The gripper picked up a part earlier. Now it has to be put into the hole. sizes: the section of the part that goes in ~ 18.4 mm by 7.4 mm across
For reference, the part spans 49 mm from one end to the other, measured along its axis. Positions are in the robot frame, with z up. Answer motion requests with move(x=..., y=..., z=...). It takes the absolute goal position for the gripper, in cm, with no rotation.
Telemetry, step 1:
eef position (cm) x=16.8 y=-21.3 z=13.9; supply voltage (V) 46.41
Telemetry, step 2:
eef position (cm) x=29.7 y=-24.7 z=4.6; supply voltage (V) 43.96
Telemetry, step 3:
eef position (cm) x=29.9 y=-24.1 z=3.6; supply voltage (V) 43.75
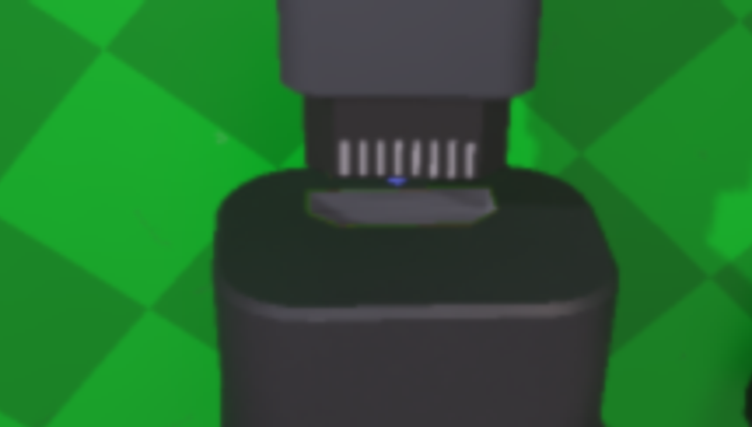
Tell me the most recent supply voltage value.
43.75 V
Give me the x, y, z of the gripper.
x=29.9 y=-24.1 z=3.6
